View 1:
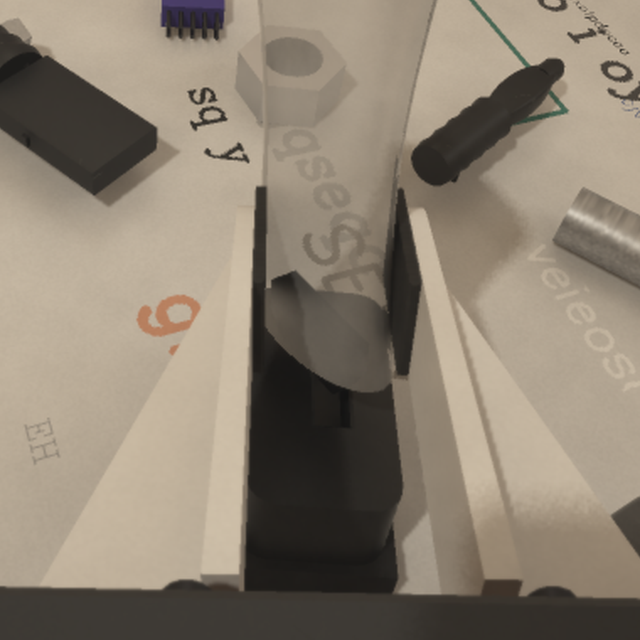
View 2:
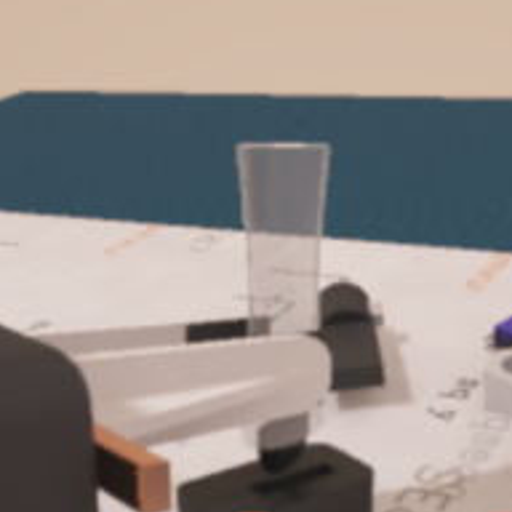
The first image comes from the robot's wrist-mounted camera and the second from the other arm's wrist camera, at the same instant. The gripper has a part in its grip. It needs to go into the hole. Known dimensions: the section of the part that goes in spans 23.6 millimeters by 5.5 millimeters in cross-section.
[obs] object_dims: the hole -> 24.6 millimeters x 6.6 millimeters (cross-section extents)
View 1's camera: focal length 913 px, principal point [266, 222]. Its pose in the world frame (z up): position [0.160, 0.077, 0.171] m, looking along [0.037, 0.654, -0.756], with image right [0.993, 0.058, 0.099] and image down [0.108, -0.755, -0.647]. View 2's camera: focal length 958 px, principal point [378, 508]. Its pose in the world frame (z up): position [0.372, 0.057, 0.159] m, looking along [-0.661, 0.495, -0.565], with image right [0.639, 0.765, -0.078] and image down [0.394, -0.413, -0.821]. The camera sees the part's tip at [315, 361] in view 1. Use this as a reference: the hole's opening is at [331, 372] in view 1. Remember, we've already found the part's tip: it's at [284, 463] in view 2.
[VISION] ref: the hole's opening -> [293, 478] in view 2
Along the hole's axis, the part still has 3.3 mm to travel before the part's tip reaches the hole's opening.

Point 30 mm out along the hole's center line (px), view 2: [293, 373]
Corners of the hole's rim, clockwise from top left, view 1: [312, 323], [344, 326], [351, 425], [315, 423]

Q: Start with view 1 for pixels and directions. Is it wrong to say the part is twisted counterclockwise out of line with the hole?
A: No

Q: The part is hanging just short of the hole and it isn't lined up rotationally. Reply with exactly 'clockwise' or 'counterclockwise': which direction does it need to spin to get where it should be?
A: clockwise
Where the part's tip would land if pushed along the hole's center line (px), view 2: [284, 474]
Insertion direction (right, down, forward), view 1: [-0.10, 0.76, 0.64]
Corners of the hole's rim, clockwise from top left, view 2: [248, 486], [321, 462], [336, 470], [263, 495]
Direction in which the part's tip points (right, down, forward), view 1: [-0.01, 0.81, 0.58]
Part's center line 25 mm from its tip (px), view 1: [321, 256]
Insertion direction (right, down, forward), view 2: [-0.04, 0.88, 0.48]

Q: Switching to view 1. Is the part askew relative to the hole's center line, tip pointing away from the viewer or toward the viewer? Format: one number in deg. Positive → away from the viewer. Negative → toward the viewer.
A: -3

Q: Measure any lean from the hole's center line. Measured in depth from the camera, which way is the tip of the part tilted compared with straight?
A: Toward the camera

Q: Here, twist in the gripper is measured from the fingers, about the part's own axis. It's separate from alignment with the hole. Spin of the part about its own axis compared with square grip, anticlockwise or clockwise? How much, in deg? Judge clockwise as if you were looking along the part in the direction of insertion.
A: 32° anticlockwise
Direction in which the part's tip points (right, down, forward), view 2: [-0.04, 0.93, 0.37]
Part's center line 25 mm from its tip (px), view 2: [284, 372]

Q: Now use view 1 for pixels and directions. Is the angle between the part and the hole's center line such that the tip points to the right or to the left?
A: Right

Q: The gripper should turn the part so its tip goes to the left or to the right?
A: So the tip goes to the left.

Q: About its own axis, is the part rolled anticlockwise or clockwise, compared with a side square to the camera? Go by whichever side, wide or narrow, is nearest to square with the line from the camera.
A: Anticlockwise
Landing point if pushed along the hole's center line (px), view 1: [312, 372]

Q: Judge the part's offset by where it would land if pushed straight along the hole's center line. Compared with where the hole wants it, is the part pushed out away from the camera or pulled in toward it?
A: Pulled in

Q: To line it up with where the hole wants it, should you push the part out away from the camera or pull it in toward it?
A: Push out
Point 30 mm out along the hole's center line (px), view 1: [357, 257]

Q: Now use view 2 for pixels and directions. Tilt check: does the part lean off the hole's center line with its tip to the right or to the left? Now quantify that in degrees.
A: 1° left

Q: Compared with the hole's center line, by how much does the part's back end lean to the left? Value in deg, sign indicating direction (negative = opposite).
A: -1
